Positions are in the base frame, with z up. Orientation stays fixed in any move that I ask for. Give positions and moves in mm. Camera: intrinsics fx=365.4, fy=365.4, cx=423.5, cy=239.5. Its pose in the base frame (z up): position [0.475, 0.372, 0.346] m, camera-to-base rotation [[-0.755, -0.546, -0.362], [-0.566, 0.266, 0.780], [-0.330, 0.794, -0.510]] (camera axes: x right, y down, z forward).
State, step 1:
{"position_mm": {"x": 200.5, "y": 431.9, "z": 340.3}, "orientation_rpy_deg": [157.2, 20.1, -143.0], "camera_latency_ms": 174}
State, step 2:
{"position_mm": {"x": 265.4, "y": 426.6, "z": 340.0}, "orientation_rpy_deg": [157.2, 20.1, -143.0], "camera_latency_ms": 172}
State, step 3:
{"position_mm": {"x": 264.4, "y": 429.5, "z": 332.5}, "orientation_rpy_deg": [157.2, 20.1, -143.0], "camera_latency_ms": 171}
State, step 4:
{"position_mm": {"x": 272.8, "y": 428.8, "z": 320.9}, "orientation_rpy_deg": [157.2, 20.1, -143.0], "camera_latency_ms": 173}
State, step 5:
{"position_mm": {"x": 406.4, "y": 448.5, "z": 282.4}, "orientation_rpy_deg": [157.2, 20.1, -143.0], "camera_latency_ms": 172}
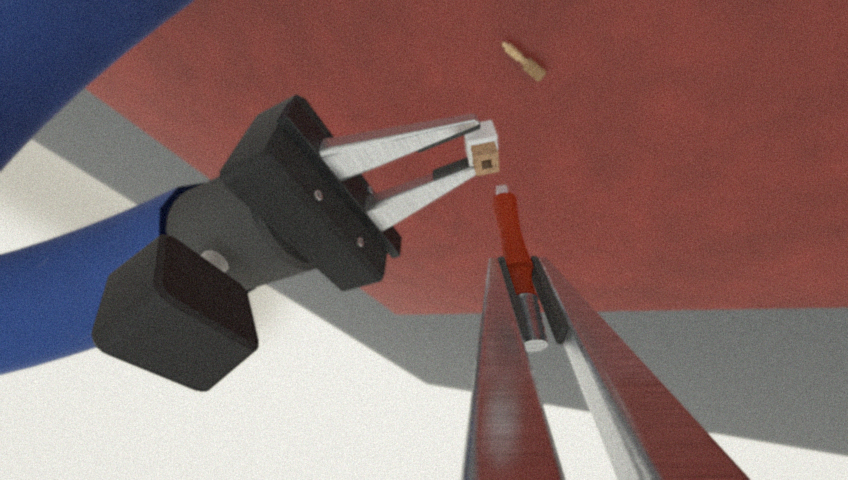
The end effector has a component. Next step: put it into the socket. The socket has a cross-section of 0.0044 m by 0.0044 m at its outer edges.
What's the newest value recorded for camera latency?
172 ms
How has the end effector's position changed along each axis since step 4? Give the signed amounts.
{"x": 133.6, "y": 19.7, "z": -38.5}
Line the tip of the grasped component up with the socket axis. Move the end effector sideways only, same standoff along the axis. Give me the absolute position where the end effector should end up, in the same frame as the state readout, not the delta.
{"x": 408.3, "y": 450.1, "z": 283.5}
